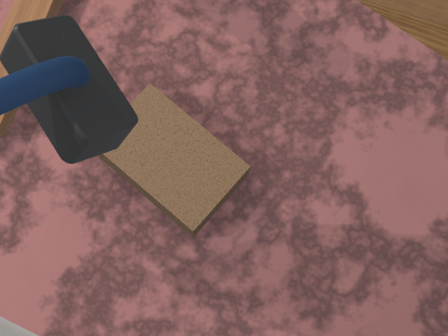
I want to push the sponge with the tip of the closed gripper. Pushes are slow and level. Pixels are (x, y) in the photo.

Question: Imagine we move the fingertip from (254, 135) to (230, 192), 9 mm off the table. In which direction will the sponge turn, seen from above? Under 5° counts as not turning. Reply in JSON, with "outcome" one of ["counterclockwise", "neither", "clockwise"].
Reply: {"outcome": "clockwise"}
